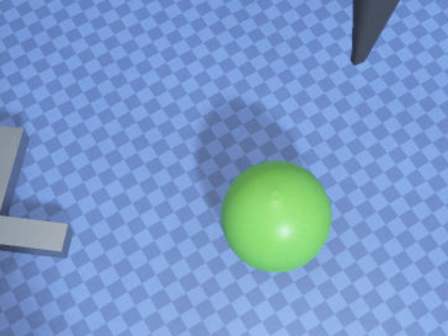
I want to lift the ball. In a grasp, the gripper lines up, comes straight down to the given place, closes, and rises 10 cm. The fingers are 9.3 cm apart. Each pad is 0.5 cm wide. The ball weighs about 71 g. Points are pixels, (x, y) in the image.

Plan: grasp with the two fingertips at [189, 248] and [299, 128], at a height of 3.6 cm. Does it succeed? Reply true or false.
false
